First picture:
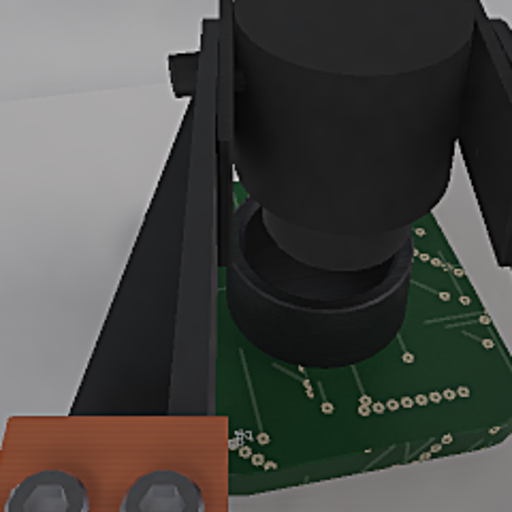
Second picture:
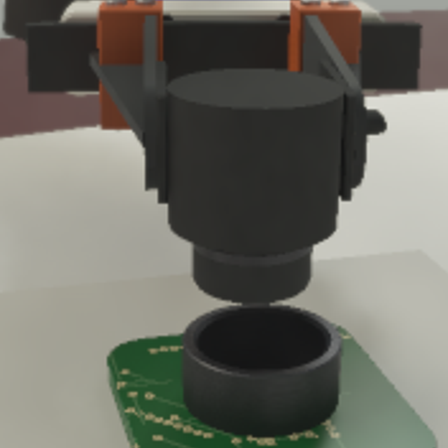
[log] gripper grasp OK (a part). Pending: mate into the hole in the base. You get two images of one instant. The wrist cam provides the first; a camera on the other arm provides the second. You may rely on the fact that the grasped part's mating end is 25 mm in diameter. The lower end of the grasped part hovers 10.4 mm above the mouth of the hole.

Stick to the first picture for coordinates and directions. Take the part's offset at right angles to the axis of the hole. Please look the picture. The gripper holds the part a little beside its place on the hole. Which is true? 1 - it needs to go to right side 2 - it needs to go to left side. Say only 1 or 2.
2

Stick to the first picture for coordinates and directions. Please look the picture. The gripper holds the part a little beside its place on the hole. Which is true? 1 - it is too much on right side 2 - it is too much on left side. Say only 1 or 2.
1

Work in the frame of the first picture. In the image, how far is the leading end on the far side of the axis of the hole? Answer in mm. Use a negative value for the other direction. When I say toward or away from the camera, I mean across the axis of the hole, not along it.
-5.7

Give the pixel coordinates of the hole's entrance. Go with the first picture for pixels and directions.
(319, 237)

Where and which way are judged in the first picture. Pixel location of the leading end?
(336, 217)

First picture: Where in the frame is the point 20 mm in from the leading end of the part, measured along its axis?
(343, 123)

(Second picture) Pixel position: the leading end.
(251, 279)

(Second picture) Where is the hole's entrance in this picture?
(262, 336)

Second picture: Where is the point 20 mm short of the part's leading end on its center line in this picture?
(253, 189)

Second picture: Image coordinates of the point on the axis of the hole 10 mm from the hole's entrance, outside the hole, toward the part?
(263, 293)

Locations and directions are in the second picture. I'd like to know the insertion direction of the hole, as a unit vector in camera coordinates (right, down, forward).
[-0.02, 0.93, 0.37]

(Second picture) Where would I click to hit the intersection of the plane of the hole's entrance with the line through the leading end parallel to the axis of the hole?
(250, 324)

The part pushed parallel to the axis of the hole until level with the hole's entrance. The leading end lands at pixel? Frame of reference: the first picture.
(332, 262)
